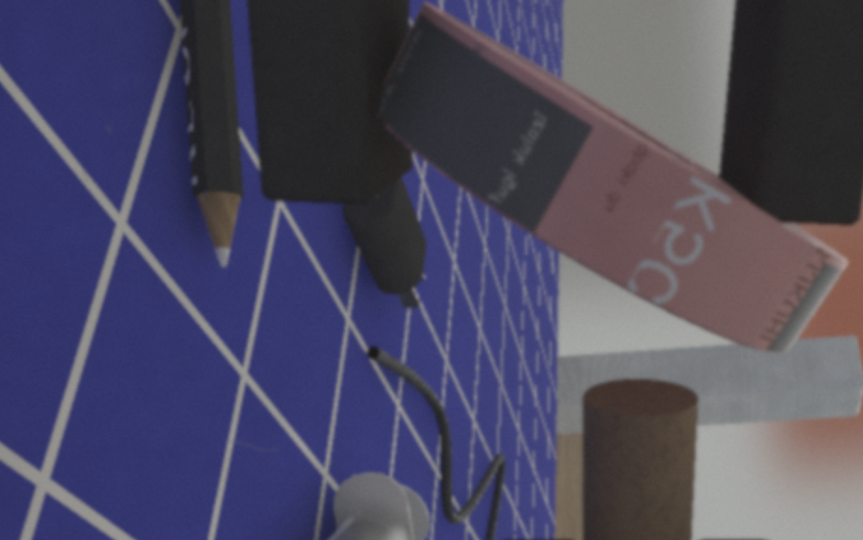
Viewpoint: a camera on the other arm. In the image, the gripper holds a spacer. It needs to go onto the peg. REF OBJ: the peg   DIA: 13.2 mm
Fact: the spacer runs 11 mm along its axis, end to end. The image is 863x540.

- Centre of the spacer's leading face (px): [588, 225]

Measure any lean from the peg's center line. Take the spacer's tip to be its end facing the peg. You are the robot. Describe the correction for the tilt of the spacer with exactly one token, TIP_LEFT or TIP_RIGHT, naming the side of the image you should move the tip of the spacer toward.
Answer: TIP_RIGHT
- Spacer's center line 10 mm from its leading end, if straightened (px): [589, 128]
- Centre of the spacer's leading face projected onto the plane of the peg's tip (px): [587, 397]
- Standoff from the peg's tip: 19.5 mm
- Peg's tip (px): [640, 396]
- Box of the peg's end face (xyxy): [583, 378, 698, 415]
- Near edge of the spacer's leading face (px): [583, 267]

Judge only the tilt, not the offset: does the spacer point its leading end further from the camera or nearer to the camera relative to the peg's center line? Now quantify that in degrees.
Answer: 1.7° nearer

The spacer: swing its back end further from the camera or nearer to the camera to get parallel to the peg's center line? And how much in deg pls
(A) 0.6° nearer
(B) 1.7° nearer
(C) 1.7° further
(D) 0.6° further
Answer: B
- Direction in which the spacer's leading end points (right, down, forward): [-0.50, 0.81, 0.30]
